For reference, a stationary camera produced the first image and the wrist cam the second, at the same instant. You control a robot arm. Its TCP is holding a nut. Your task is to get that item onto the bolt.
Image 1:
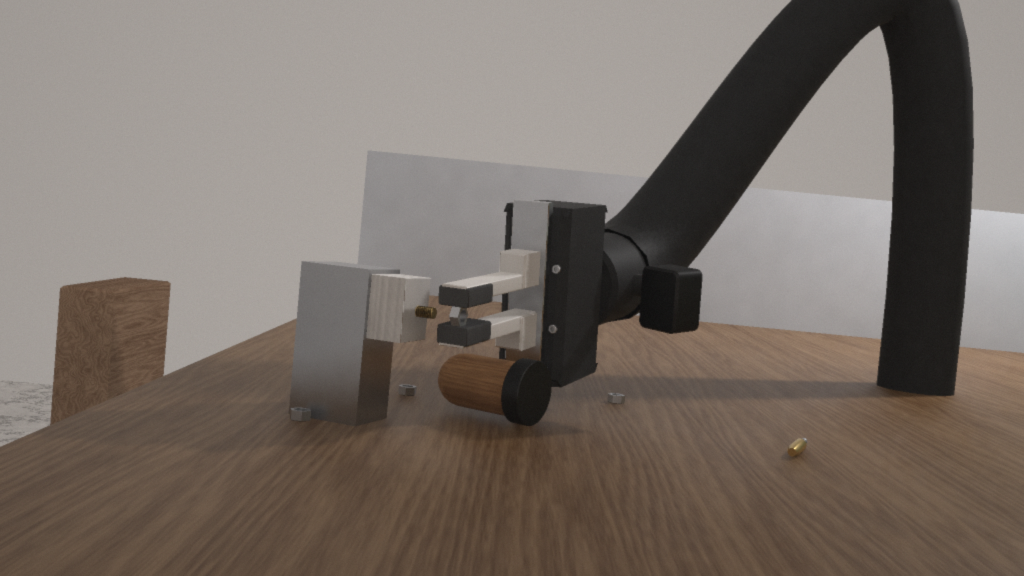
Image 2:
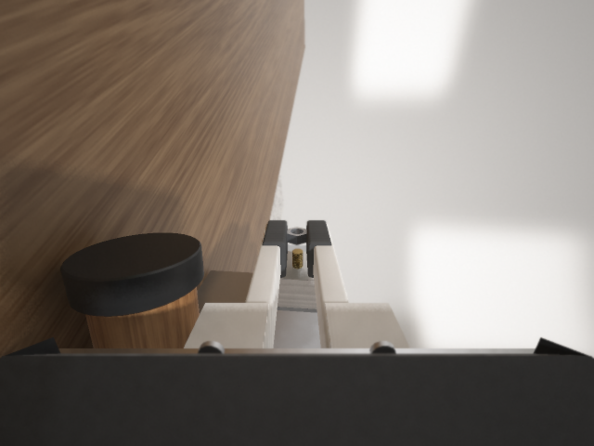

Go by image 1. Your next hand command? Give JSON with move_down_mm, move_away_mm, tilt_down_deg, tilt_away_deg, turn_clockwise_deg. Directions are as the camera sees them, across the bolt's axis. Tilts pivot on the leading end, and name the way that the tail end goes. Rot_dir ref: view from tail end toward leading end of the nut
{"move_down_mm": 0.5, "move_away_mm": -4.1, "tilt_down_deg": 0, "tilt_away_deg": 3, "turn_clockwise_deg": 0}
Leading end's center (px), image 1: (454, 315)
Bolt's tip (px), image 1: (434, 313)
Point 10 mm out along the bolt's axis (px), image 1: (452, 315)
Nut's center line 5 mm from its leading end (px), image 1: (462, 316)
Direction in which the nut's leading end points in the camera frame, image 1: [-0.89, -0.10, 0.43]
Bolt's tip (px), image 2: (297, 251)
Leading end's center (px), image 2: (296, 240)
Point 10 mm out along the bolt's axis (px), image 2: (297, 234)
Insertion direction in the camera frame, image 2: [0.01, 0.90, 0.44]
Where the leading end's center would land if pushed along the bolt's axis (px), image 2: (297, 255)
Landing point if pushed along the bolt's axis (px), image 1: (438, 312)
